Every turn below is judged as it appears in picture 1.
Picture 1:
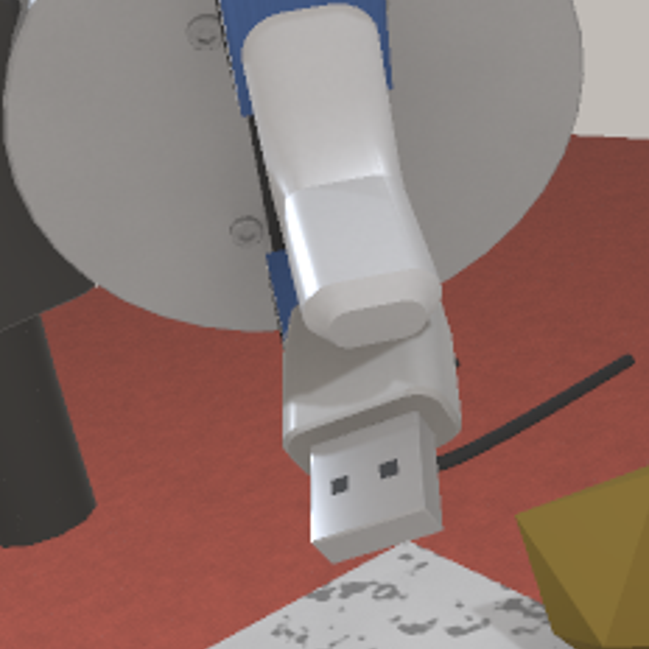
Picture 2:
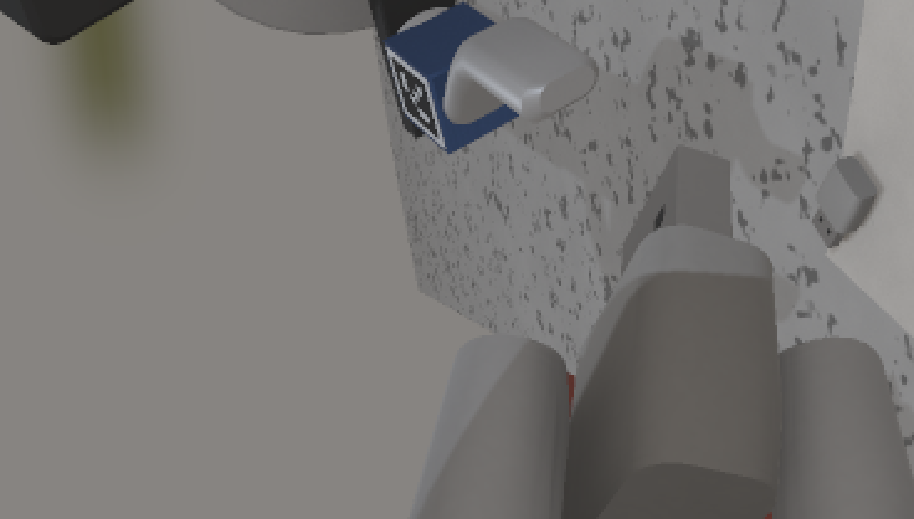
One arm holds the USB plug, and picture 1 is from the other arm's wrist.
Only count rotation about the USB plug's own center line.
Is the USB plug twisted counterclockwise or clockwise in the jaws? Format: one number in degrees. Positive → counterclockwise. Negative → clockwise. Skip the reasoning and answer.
+22

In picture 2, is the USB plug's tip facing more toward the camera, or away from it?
away
